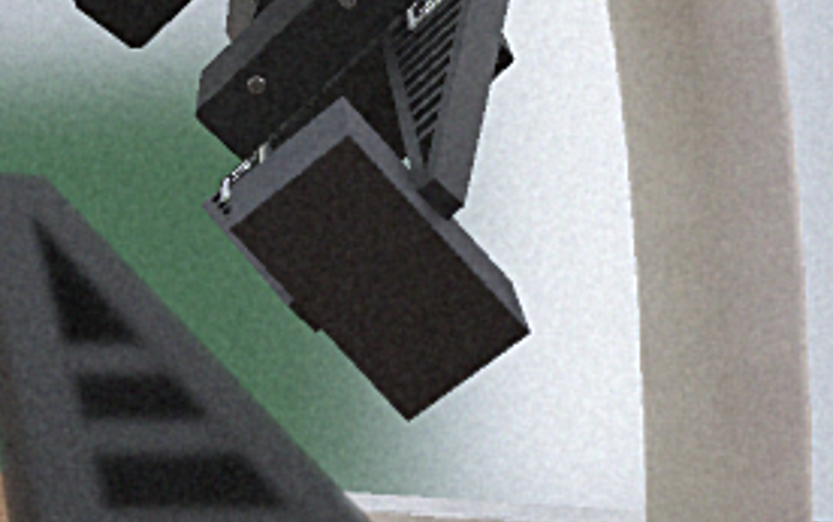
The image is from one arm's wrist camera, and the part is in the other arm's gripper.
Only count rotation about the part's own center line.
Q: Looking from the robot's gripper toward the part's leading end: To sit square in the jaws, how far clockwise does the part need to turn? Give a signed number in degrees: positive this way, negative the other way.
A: 4
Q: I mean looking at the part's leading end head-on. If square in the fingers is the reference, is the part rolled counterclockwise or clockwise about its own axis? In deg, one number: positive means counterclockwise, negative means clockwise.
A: -4
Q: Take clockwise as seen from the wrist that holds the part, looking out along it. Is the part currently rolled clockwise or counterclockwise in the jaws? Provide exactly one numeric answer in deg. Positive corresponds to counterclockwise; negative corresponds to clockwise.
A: 4
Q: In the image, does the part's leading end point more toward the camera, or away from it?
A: toward
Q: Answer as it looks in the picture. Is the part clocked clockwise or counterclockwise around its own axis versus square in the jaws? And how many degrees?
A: clockwise, 4 degrees
